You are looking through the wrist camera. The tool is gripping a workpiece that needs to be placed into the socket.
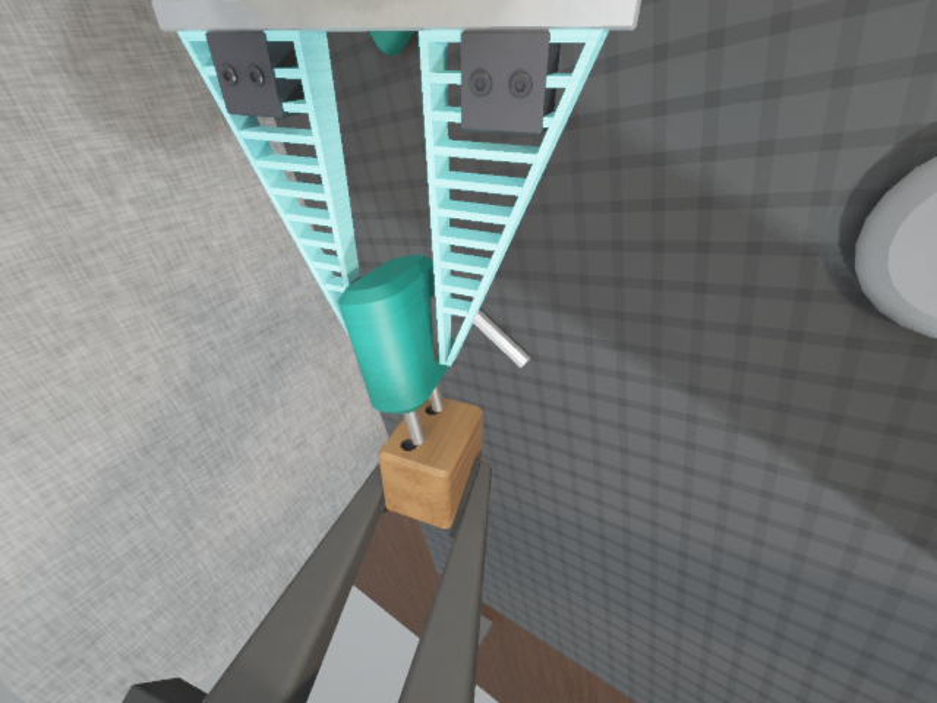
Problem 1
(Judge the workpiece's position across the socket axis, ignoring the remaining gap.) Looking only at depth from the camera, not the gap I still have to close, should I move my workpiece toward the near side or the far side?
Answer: Toward the far side.
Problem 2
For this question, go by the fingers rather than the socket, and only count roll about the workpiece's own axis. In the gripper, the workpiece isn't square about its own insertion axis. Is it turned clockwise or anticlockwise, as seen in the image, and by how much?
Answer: anticlockwise, 5°
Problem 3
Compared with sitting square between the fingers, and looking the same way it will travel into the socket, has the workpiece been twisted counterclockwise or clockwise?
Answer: counterclockwise
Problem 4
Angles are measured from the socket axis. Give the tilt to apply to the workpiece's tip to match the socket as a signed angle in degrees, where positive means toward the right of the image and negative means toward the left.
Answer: -10°
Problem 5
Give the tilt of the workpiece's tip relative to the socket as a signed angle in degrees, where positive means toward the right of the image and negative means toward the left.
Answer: +10°
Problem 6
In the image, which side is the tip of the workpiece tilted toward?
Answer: Right
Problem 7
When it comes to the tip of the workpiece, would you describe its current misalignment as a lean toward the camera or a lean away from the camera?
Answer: Toward
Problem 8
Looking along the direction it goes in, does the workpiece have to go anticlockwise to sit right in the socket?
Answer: No
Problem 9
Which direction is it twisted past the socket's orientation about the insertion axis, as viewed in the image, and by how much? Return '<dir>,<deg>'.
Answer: counterclockwise,5
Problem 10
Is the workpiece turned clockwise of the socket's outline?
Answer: No.
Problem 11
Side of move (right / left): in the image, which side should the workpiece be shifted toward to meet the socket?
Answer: Left
